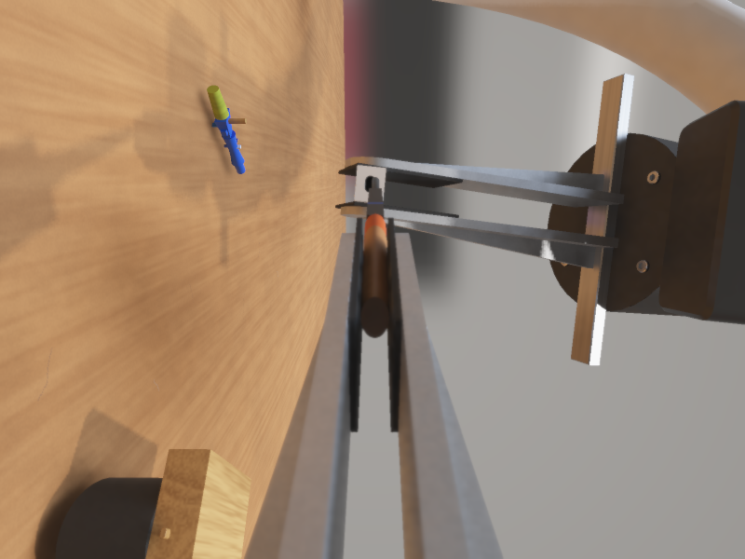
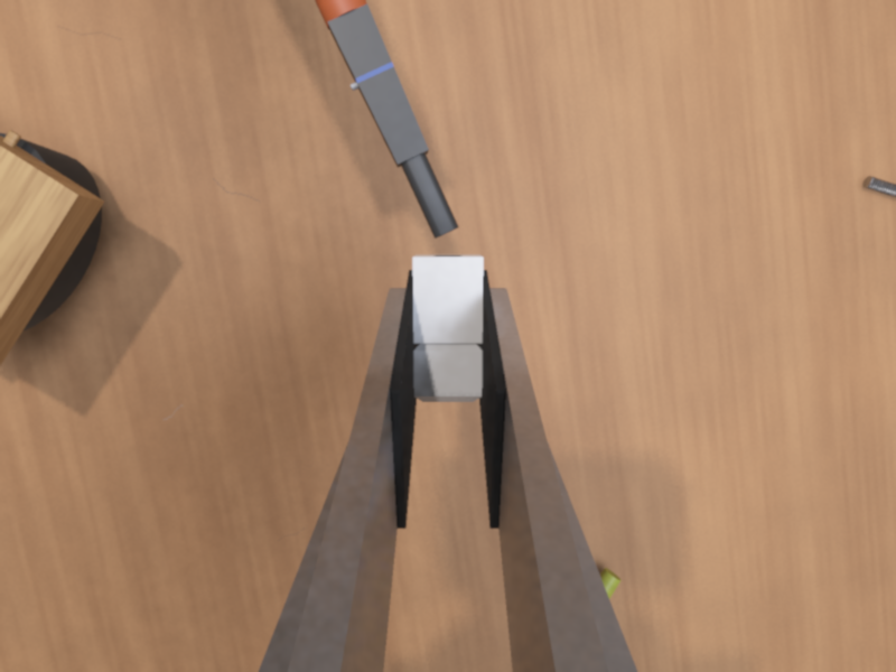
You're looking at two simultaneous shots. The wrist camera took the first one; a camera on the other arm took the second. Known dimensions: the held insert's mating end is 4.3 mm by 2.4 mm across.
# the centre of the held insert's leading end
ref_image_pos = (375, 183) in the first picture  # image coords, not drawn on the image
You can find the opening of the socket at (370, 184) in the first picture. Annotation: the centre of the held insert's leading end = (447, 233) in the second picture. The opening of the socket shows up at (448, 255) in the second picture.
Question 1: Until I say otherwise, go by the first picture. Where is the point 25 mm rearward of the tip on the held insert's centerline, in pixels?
(375, 212)
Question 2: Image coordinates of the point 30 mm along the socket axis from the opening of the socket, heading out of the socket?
(375, 168)
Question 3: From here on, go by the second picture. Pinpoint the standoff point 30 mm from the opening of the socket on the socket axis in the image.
(448, 62)
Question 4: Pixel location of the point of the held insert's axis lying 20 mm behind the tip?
(393, 115)
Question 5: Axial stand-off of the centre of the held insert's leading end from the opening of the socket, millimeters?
3.7 mm
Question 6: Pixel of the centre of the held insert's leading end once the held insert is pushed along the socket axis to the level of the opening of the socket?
(447, 256)
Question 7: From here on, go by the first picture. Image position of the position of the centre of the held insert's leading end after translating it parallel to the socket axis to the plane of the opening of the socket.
(374, 185)
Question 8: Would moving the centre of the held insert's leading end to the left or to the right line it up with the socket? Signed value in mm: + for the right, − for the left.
-1.5
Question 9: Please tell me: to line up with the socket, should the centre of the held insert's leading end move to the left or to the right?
Left
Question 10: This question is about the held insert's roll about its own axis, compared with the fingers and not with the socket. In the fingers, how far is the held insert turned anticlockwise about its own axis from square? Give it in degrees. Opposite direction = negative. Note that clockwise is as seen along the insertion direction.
0
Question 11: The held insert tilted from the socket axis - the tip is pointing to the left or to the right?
Right
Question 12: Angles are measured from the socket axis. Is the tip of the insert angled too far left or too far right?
Too far right
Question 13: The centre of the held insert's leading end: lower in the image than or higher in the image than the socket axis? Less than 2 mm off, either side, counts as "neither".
neither
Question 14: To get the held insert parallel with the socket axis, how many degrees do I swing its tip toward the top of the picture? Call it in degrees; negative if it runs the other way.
-25
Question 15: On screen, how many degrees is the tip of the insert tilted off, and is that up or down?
25°, up
